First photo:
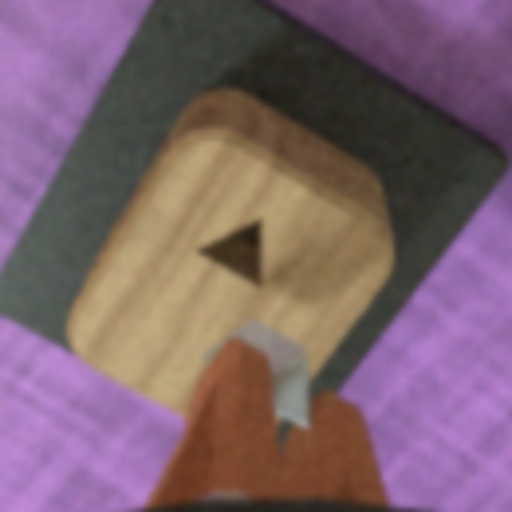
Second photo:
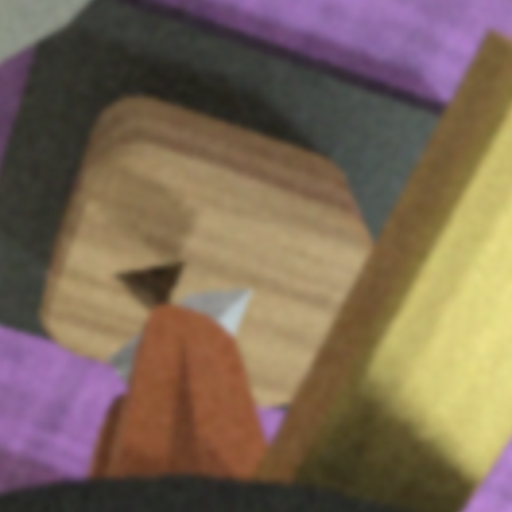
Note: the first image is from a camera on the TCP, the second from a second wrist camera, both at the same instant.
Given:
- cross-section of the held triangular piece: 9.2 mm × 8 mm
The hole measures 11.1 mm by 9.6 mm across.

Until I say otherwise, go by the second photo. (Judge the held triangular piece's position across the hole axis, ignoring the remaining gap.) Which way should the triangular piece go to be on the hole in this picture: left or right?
left
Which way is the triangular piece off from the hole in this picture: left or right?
right
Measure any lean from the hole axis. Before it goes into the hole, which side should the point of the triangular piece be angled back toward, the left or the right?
It should be angled back toward the left.
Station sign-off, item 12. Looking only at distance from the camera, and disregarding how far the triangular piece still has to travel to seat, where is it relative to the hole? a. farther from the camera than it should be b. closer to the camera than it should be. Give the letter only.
b
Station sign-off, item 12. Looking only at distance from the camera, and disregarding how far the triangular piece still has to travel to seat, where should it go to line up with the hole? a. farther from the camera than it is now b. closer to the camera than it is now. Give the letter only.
a
